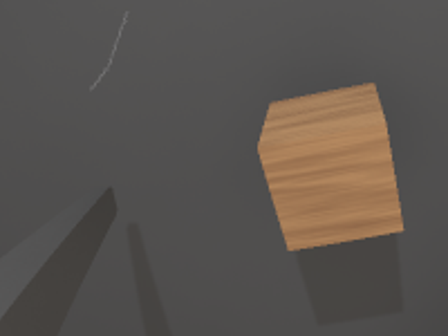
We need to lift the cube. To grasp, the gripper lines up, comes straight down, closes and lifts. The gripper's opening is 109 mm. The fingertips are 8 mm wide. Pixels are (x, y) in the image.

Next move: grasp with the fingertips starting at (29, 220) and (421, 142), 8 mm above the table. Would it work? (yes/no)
yes
